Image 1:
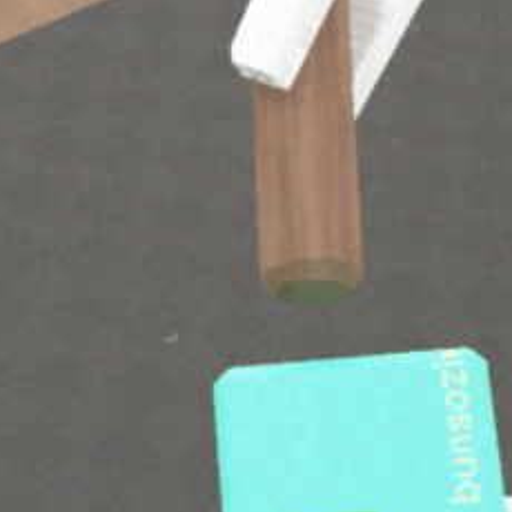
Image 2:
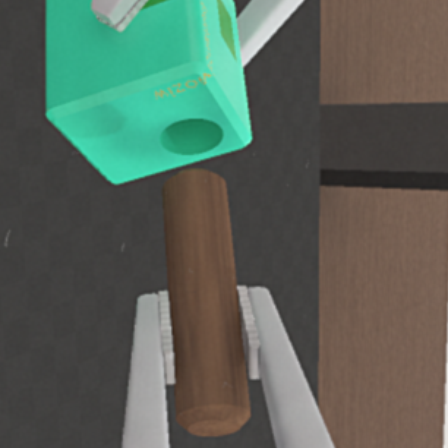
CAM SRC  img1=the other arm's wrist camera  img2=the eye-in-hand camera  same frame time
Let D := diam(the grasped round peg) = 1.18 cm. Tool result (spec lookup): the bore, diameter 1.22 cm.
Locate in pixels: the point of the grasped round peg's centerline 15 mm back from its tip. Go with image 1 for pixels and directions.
(306, 170)
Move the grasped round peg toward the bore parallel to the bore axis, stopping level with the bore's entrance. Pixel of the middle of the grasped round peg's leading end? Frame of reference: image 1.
(320, 383)
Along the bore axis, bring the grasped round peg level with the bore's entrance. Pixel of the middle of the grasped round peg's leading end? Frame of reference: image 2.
(188, 132)
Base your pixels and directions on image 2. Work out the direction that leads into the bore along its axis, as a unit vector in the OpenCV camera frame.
[-0.05, -0.89, 0.45]
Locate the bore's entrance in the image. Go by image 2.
(191, 137)
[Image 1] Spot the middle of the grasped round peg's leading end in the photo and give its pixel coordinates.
(311, 292)
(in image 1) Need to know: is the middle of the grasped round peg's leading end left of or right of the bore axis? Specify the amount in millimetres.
1.8 mm right
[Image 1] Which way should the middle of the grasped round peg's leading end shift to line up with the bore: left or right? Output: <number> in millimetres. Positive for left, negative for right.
1.8
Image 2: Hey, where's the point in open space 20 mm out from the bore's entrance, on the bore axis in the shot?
(200, 229)
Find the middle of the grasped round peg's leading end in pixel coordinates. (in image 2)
(193, 181)
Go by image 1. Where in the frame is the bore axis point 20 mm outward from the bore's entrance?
(289, 219)
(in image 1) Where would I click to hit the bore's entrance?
(304, 385)
